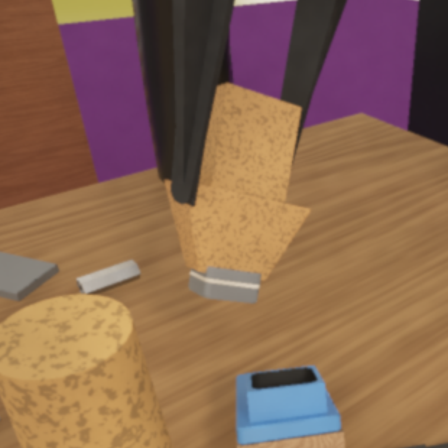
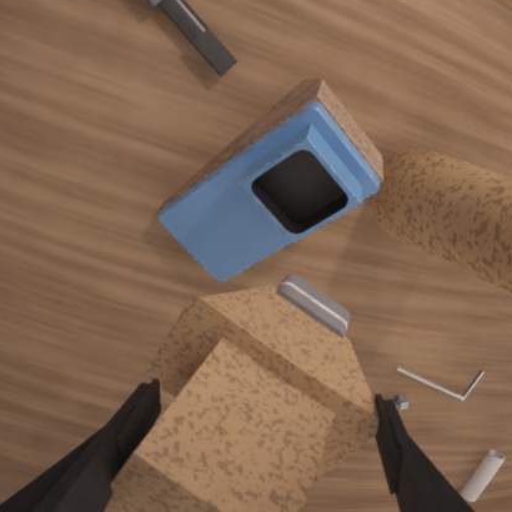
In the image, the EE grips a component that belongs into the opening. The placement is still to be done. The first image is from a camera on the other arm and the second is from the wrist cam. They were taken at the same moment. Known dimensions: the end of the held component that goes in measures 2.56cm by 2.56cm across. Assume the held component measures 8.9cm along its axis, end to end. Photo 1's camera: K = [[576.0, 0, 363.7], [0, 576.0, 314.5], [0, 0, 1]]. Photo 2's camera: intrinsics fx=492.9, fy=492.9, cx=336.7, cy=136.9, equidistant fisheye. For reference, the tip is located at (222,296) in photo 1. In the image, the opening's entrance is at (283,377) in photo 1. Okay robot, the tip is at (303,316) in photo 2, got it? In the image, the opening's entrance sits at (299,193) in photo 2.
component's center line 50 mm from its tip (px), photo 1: (240,186)
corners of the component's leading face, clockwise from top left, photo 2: (291,271), (352,313), (313,356), (256,317)
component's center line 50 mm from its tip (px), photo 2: (251,410)
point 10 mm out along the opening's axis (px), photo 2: (295,207)
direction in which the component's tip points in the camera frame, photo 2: [0.20, -0.18, 0.96]
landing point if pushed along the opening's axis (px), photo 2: (314,249)
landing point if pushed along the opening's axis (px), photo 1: (231,377)
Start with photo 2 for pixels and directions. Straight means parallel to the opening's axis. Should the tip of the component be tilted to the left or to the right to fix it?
The tip should be tilted to the left.
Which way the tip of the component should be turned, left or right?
It should be turned to the left.
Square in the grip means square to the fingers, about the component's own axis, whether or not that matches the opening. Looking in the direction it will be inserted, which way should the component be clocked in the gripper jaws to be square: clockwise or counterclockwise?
Counterclockwise
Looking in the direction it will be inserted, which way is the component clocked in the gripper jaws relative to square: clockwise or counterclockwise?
Clockwise
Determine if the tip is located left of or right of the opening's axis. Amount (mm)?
right, 10.0 mm
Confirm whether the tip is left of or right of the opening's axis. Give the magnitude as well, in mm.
right, 10.0 mm
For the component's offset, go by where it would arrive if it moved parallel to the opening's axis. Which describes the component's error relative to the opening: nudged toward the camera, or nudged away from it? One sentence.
It's nudged away from the camera.
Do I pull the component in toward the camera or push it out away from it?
Pull it in toward the camera, 24.3 mm.
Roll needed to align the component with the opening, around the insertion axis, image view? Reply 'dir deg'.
cw 21
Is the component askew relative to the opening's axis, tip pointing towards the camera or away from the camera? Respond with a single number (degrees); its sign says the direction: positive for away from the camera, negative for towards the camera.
11
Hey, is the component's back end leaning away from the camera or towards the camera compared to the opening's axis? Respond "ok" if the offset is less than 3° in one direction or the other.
towards
